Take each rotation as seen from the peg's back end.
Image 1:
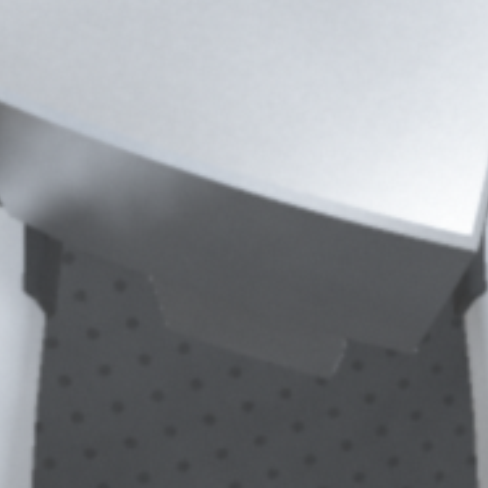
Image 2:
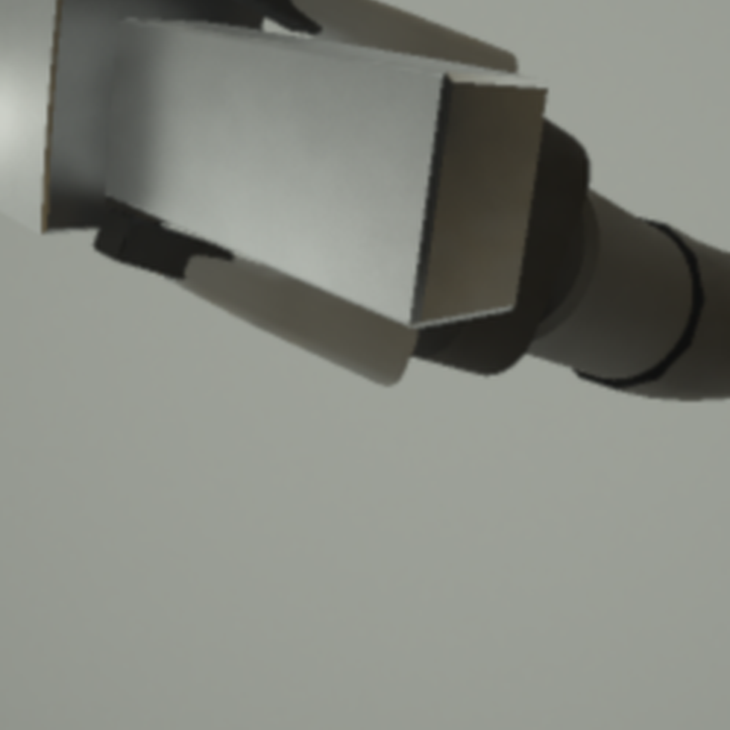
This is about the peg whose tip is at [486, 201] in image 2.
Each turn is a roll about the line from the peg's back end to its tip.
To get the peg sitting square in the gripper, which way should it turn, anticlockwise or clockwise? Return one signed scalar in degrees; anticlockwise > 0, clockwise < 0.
19
